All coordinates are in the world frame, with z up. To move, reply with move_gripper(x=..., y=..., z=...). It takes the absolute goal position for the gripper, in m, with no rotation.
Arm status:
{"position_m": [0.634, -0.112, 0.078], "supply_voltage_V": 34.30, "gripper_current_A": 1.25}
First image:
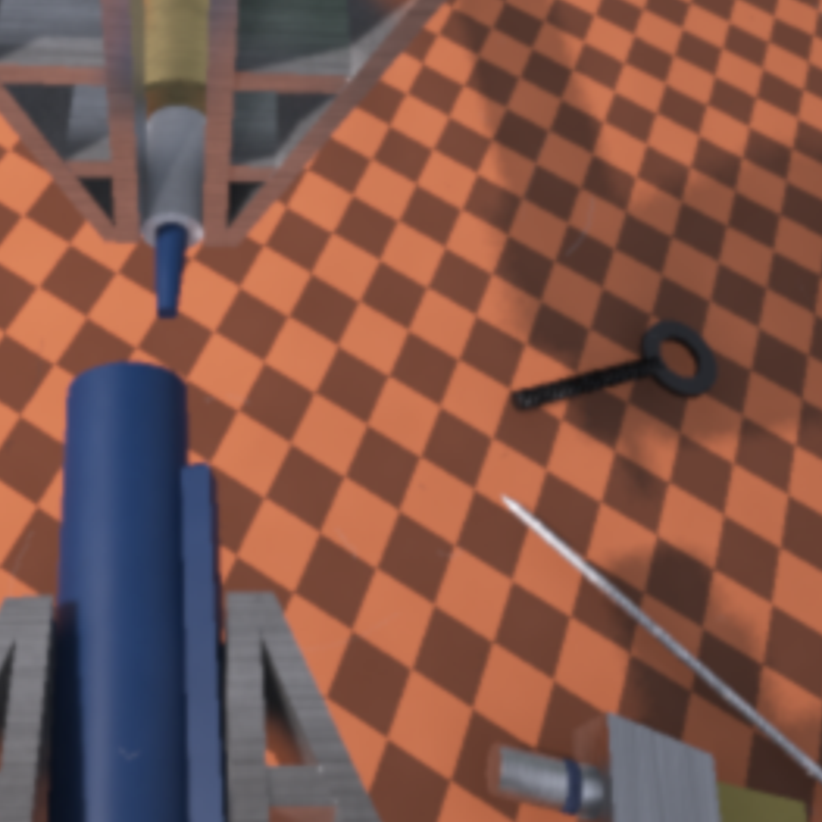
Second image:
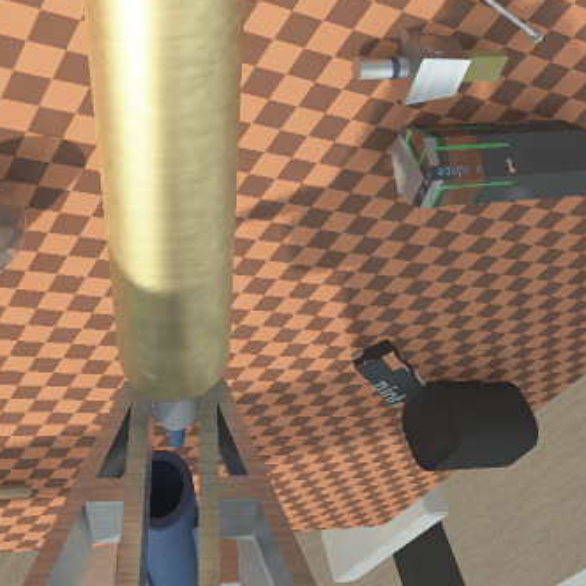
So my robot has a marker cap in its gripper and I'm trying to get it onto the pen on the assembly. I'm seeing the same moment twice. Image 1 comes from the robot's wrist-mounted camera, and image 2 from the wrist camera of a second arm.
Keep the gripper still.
move_gripper(x=0.634, y=-0.112, z=0.078)
